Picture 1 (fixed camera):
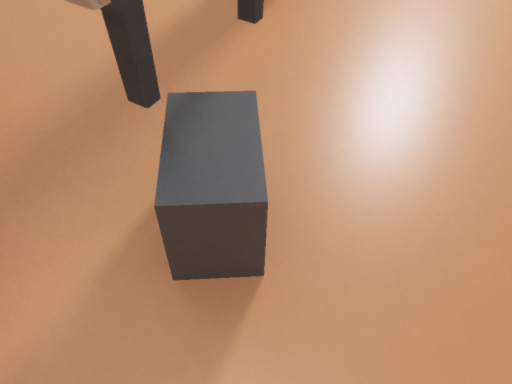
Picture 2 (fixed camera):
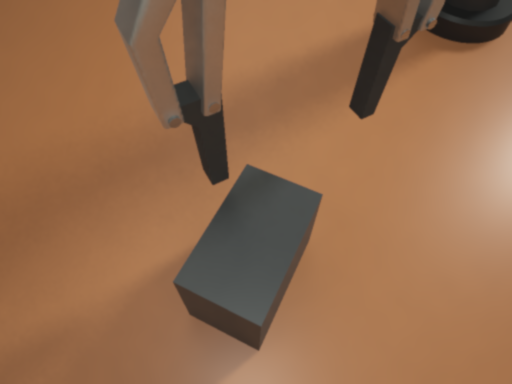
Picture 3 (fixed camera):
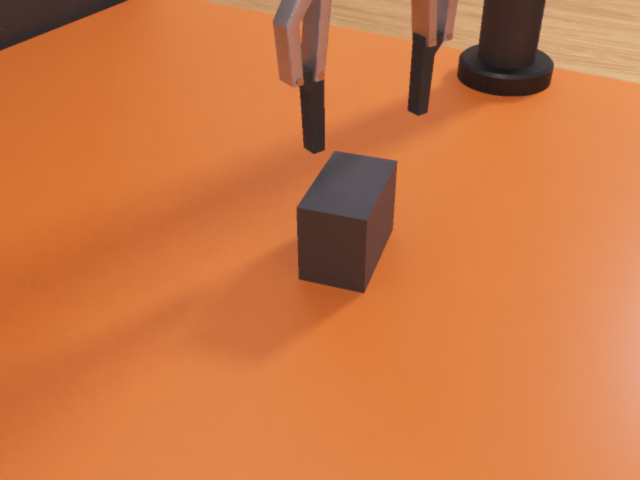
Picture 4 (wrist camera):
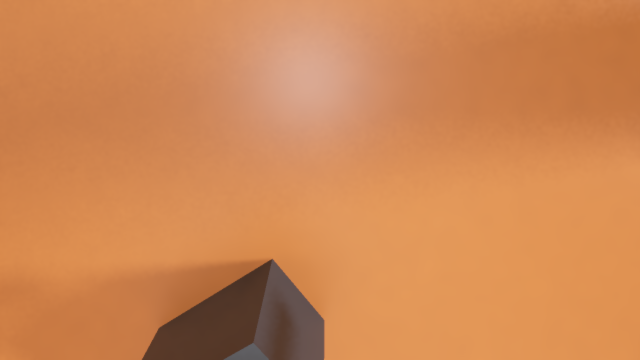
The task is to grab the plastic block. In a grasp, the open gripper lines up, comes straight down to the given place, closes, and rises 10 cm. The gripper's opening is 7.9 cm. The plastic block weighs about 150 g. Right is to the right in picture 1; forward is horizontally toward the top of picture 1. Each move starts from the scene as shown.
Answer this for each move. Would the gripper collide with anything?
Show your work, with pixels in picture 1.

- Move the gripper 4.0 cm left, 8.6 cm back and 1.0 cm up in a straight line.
Path of the gripper's tip: [203, 53] to [64, 158]
Height above the table: 6.4 cm to 7.4 cm
Nothing is in the way.
Answer: No

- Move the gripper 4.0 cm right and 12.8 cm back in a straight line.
Path of the gripper's tip: [203, 53] to [302, 284]
Height above the table: 6.4 cm to 6.4 cm
Nothing is in the way.
Answer: No

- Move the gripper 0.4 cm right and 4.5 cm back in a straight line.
Path of the gripper's tip: [203, 53] to [205, 109]
Height above the table: 6.4 cm to 6.4 cm
Nothing is in the way.
Answer: No
